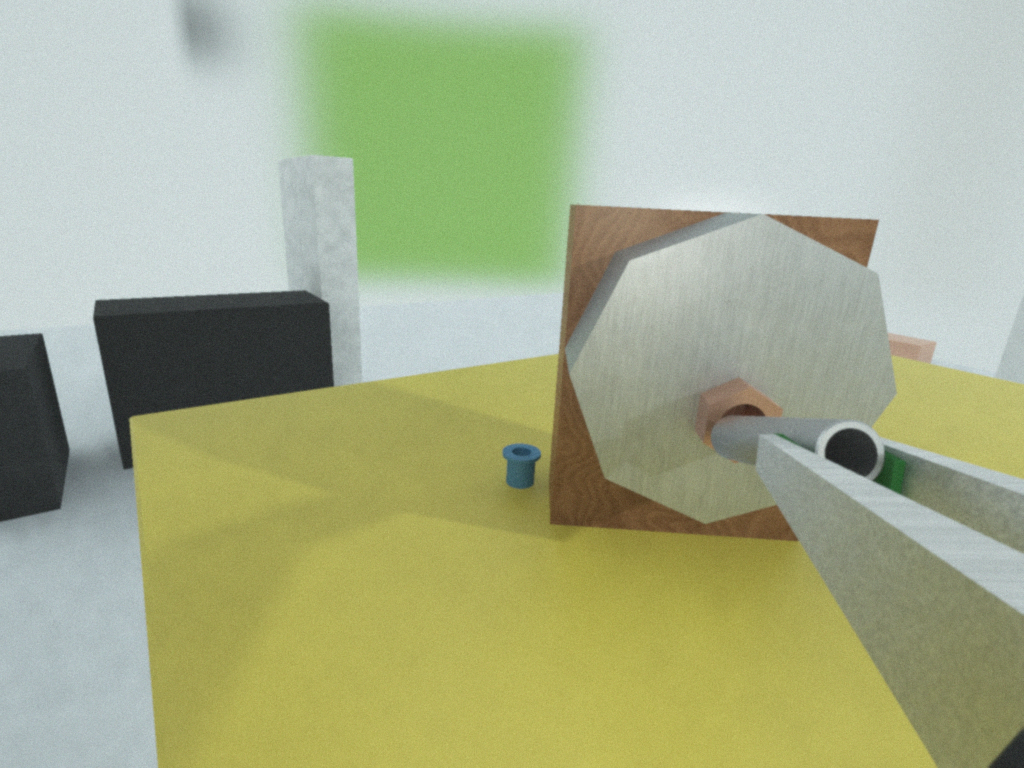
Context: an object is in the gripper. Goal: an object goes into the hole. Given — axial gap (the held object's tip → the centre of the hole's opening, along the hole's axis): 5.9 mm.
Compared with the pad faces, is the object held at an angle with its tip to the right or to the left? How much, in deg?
left, 1.0°

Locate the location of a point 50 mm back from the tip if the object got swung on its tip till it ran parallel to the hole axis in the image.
[798, 515]

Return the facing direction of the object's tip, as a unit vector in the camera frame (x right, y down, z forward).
[0.03, 0.05, 1.00]

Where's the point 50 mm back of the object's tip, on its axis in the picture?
[807, 448]

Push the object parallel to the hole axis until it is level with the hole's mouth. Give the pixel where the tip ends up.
[727, 430]

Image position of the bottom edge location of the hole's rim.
[739, 448]

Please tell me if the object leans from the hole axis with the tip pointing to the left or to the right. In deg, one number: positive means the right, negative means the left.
-1.2

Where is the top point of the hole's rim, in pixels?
[745, 404]

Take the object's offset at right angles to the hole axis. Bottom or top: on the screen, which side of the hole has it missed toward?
bottom

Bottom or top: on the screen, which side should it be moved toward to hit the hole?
top

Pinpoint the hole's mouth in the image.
[742, 426]

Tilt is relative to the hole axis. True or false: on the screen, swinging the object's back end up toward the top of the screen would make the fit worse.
True
